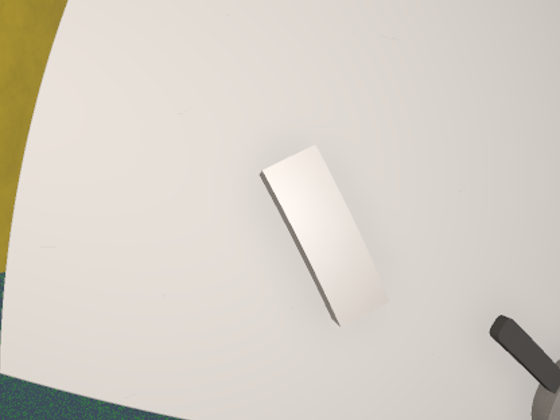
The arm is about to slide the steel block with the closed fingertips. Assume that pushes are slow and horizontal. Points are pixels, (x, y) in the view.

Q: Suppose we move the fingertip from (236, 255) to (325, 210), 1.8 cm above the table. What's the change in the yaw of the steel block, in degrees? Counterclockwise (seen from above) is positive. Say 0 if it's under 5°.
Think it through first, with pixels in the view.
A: In the view, it goes mostly right.
The center of mass is at (325, 236).
The push's line passes above the center of mass.
Pushing right, above the center of mass, turns it clockwise.
Answer: -31
